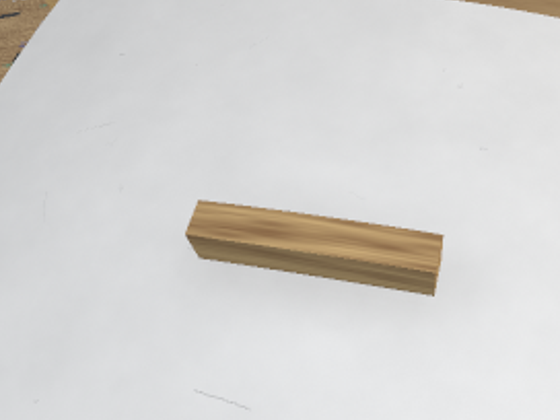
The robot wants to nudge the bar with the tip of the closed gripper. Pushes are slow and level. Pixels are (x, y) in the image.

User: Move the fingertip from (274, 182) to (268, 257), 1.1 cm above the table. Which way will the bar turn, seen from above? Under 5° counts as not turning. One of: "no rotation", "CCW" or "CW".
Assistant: CCW
